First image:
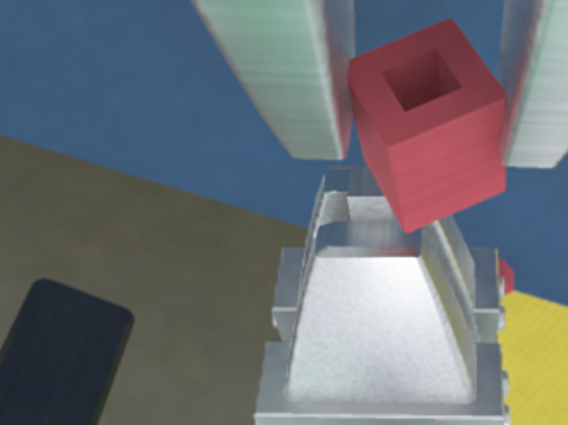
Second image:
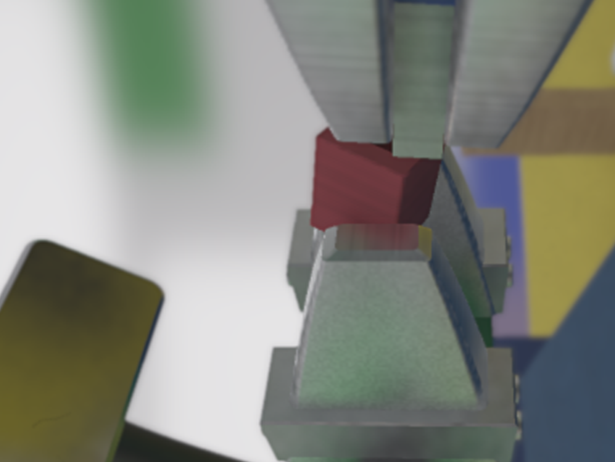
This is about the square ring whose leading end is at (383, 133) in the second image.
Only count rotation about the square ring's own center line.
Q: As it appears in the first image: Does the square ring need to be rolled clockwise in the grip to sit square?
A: Yes

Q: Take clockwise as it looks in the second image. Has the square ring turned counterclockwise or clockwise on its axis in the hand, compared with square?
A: Clockwise

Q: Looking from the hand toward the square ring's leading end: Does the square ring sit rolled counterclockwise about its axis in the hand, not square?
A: Yes
